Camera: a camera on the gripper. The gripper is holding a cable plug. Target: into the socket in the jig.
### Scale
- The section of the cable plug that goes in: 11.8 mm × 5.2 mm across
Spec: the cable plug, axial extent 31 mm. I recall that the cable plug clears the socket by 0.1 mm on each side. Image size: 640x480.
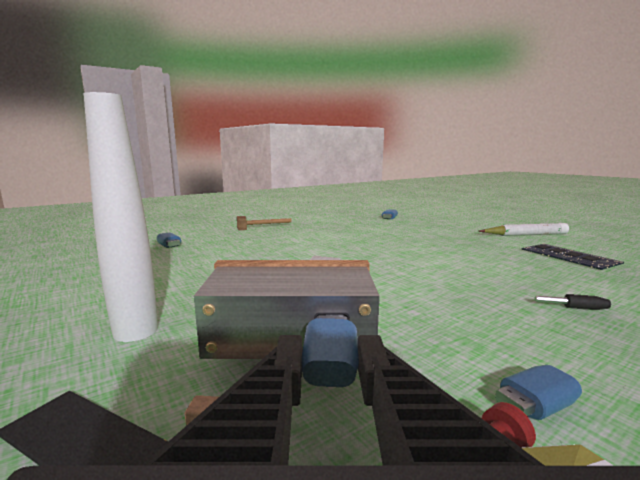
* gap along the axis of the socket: 0.7 mm
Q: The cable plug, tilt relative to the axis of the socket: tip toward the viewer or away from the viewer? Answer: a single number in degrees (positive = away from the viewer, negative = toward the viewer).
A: -3
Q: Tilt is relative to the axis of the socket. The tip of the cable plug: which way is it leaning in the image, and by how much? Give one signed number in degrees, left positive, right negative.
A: -5°
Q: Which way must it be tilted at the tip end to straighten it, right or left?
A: left
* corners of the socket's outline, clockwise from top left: (316, 314), (347, 314), (347, 327), (316, 327)
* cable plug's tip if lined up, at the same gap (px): (331, 321)
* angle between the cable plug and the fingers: 5°
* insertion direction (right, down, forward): [0.00, -0.26, 0.97]
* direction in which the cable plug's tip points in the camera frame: [0.08, -0.32, 0.94]
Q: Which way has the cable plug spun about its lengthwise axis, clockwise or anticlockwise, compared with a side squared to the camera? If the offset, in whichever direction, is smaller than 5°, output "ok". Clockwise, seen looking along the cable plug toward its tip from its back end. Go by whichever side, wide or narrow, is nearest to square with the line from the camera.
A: ok
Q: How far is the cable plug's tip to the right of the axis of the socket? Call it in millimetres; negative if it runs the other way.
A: 0.0
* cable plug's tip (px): (331, 321)
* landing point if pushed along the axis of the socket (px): (331, 320)
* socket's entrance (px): (331, 320)
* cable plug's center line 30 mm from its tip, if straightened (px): (336, 367)
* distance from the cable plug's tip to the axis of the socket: 0.0 mm
